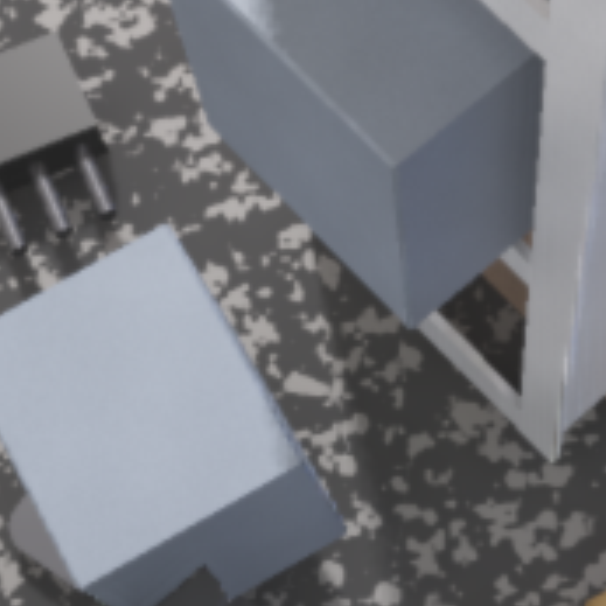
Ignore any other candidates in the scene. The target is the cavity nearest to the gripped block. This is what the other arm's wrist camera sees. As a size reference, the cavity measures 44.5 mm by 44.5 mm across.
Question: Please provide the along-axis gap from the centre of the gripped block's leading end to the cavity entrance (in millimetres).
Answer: 30.6 mm

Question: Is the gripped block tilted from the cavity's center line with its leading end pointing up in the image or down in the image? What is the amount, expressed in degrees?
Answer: Down, 10 deg

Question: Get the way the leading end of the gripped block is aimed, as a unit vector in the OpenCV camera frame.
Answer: [0.87, -0.50, 0.05]

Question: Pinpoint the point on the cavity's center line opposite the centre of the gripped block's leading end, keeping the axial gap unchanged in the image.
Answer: [263, 382]

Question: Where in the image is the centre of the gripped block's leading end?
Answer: [264, 387]

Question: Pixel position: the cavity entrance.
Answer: [421, 251]

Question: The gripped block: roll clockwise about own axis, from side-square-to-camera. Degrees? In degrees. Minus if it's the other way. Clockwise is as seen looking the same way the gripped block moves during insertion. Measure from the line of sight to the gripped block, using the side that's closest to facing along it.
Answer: -22

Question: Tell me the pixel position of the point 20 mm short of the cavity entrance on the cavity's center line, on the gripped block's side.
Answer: [319, 336]

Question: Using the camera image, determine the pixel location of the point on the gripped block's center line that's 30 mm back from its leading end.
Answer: [83, 489]

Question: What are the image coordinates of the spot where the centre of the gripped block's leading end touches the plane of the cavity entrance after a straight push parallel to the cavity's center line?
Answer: [421, 257]

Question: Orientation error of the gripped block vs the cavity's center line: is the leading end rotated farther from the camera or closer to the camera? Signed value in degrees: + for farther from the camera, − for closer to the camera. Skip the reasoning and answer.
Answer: -10

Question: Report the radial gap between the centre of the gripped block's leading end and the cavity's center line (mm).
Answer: 2.1 mm
